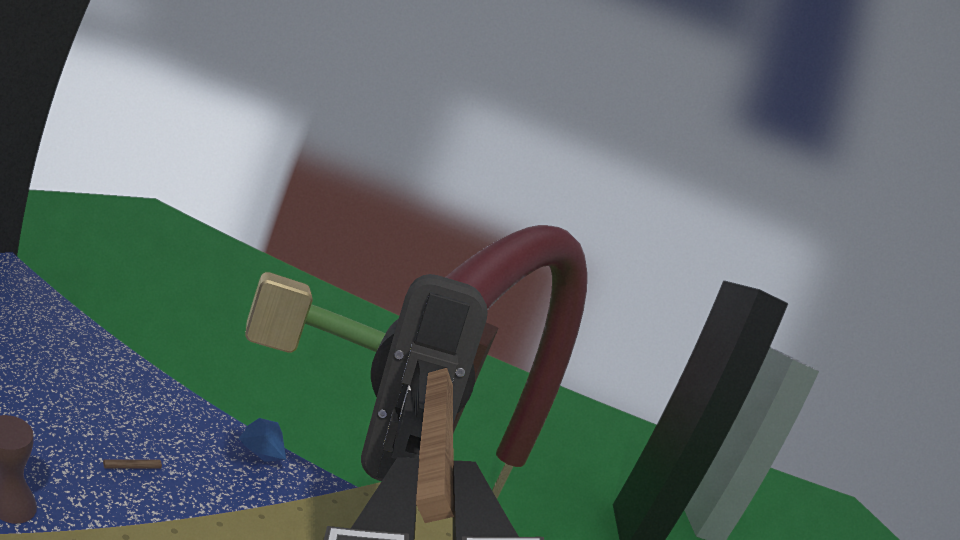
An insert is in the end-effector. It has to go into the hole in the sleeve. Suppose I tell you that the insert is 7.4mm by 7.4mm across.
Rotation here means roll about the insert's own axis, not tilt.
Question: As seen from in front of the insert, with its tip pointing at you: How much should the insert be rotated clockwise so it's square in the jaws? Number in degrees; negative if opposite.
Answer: -21
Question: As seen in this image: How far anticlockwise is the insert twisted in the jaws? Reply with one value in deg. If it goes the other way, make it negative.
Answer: 21
